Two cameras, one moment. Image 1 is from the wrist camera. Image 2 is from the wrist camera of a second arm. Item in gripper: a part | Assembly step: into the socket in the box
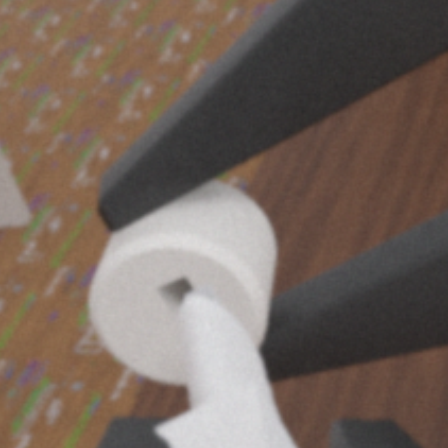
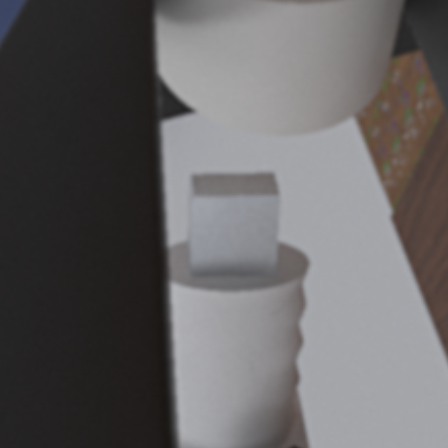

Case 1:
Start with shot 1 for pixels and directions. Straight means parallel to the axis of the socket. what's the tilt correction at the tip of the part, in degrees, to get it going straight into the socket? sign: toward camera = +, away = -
+9°
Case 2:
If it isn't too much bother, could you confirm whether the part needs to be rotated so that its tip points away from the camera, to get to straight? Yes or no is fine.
No
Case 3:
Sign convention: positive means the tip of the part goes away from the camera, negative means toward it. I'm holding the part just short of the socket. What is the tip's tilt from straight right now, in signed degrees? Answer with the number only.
9
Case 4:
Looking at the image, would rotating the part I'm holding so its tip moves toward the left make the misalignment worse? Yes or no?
Yes
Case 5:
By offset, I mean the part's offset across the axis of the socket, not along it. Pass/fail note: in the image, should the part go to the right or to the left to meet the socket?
To the left
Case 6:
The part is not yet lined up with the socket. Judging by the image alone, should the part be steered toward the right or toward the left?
Toward the left
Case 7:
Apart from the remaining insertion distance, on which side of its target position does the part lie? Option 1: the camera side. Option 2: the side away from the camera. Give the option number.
1
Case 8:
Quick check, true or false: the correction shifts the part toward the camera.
False
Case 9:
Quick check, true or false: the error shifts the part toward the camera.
True
